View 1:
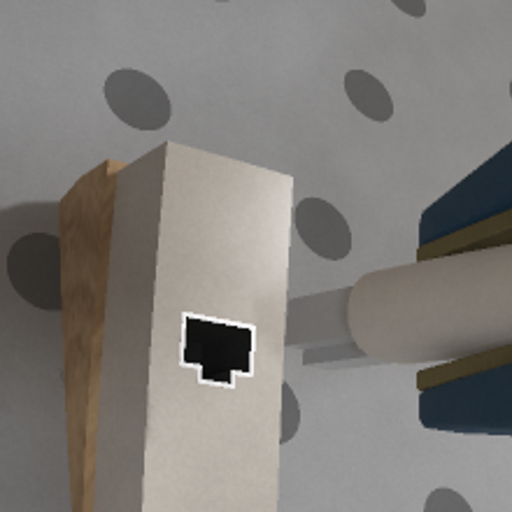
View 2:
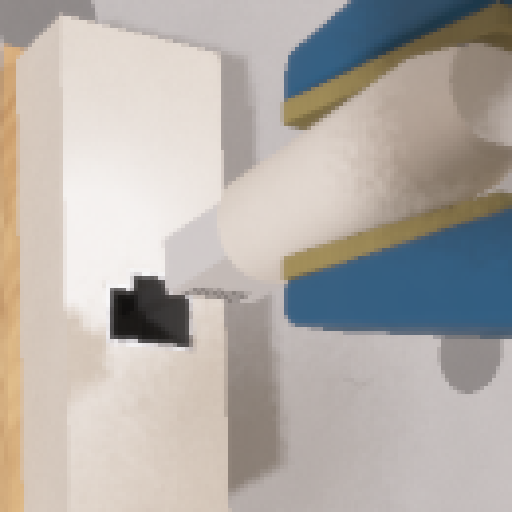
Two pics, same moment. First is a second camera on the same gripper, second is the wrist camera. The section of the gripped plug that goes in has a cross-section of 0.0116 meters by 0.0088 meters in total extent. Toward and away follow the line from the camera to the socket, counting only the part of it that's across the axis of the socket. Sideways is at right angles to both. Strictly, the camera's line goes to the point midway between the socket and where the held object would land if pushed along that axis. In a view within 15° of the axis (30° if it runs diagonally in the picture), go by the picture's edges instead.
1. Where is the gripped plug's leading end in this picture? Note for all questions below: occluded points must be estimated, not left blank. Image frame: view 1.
[318, 329]

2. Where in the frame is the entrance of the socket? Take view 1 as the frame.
[218, 345]

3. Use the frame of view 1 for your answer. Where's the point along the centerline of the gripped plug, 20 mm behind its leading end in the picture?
[415, 314]

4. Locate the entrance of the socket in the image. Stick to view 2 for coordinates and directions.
[150, 317]

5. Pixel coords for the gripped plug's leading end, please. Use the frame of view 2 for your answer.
[206, 273]

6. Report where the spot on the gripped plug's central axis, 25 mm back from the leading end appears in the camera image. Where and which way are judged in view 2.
[322, 202]

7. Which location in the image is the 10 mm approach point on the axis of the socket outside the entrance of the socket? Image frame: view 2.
[185, 301]

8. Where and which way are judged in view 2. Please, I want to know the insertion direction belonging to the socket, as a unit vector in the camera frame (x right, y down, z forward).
[-0.54, 0.04, 0.84]

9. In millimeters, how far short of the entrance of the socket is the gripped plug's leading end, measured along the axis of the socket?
21.2 mm

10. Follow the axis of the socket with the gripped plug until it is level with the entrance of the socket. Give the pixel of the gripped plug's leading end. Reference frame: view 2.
[130, 309]

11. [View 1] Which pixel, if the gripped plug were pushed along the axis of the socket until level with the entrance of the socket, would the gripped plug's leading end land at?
[234, 352]

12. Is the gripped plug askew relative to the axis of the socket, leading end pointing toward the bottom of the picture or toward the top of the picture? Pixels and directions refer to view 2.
down

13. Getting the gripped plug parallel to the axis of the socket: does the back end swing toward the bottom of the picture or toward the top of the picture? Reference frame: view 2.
down

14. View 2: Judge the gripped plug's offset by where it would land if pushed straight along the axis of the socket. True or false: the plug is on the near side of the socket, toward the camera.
True

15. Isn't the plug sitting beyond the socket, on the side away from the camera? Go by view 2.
No

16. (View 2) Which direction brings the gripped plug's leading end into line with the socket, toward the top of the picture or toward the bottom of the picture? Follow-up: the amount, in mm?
2.1 mm down

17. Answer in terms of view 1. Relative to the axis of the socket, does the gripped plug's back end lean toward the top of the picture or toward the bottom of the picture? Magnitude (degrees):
3° down

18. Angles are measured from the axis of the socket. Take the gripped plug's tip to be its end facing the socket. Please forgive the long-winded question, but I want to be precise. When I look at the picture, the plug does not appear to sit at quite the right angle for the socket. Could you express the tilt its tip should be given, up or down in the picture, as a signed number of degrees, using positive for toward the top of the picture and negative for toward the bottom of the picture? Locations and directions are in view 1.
-3°
